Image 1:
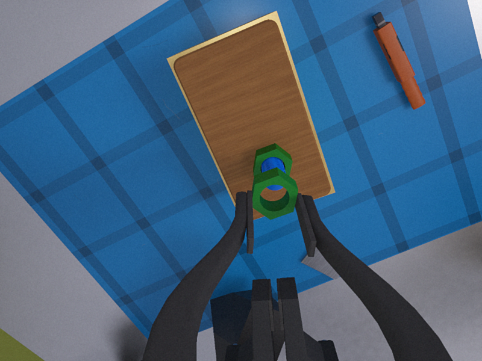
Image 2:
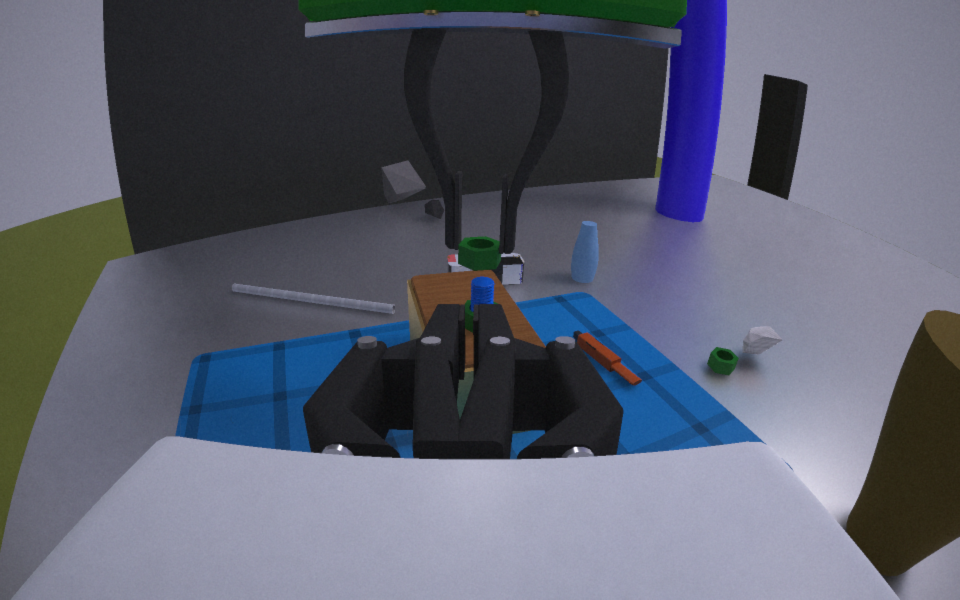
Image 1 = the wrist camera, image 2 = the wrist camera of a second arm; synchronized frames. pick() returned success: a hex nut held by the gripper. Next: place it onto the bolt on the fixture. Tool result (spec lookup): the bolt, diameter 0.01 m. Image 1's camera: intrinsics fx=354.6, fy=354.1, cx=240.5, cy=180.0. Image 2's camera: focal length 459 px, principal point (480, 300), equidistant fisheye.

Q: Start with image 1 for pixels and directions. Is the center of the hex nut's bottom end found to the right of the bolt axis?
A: no
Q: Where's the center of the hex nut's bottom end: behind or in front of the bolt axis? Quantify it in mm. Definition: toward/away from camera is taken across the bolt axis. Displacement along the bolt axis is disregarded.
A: in front, 1 mm
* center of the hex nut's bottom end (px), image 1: (272, 188)
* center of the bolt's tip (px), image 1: (275, 180)
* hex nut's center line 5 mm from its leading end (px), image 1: (273, 194)
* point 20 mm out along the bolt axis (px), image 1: (279, 203)
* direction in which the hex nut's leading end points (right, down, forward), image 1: [0.00, -0.41, 0.91]
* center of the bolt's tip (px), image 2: (482, 281)
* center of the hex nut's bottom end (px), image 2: (479, 262)
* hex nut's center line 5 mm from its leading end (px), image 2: (480, 251)
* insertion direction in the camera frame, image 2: [-0.03, 0.88, 0.47]
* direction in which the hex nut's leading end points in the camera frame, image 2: [-0.04, 0.88, 0.47]
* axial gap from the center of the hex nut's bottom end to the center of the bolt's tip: 8 mm
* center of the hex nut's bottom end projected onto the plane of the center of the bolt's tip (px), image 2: (479, 280)
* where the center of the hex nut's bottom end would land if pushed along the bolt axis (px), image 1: (271, 179)
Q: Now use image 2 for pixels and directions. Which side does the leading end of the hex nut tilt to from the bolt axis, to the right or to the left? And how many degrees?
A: 0°
